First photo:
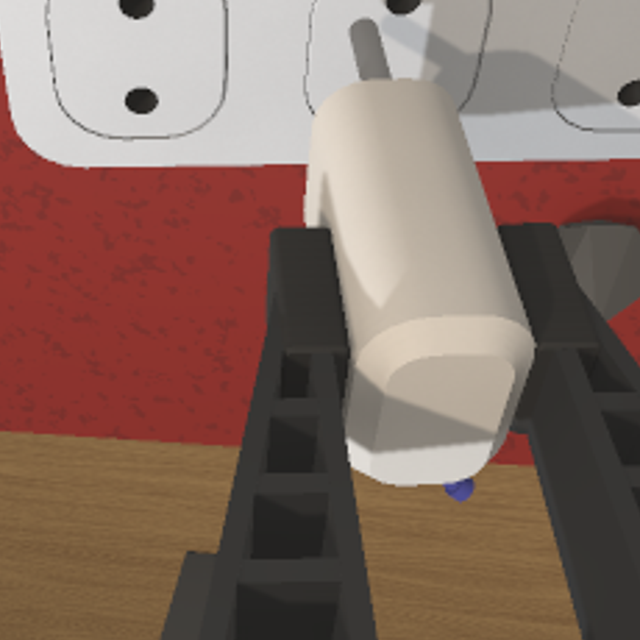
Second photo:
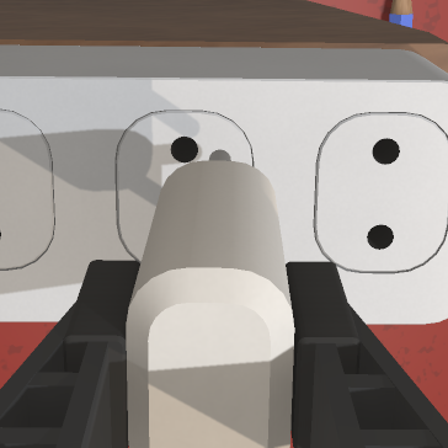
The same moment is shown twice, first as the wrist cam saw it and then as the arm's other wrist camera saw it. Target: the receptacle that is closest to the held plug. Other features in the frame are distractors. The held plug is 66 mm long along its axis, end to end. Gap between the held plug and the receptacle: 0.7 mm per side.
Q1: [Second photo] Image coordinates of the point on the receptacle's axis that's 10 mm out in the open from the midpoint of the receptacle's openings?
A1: (182, 210)
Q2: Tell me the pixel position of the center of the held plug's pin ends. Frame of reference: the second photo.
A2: (219, 204)
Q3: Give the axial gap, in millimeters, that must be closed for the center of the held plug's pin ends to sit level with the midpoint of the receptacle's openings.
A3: 7.2 mm
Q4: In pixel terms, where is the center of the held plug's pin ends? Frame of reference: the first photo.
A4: (356, 79)
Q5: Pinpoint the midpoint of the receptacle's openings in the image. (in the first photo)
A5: (395, 50)
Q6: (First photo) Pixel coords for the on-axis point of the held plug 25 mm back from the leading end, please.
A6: (381, 186)
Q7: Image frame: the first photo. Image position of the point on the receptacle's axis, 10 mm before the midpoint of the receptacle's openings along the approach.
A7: (405, 88)
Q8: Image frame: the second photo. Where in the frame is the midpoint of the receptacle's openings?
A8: (184, 193)
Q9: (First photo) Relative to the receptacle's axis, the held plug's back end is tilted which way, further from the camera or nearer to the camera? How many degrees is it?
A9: 0.4° further
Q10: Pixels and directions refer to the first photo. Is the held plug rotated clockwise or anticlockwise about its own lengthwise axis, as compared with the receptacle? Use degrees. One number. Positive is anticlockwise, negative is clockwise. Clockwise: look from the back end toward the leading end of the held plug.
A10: 0.0
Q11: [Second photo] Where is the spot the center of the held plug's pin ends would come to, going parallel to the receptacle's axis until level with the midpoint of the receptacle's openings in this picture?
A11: (219, 192)
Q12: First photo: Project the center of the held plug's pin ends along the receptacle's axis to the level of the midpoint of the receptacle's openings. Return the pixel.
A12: (350, 52)
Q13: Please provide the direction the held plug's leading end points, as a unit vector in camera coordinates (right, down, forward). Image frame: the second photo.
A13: [0.02, -0.24, 0.97]
